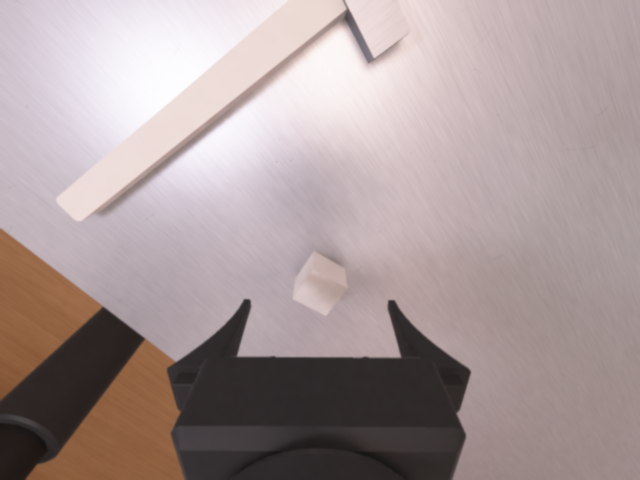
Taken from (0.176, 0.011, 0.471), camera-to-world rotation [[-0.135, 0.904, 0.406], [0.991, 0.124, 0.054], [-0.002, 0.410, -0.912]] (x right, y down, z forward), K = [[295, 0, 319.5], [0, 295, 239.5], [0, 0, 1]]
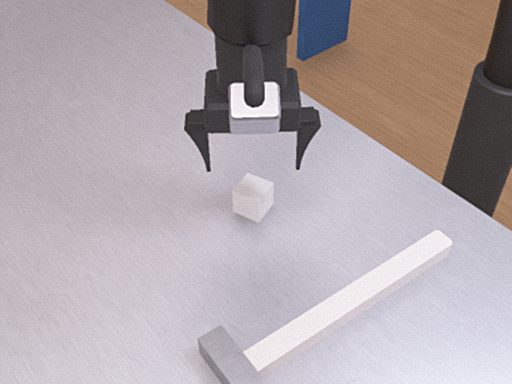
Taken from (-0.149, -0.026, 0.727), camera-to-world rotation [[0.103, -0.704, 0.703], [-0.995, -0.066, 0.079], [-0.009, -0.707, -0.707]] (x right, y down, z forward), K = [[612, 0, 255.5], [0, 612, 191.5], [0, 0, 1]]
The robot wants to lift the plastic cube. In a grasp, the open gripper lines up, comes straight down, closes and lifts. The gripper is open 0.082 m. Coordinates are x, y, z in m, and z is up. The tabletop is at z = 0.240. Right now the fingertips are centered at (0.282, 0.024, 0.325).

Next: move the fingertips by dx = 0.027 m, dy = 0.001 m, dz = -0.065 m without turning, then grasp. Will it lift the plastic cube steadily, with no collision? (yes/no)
yes

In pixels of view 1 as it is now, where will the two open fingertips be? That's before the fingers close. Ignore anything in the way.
(267, 282) and (365, 283)
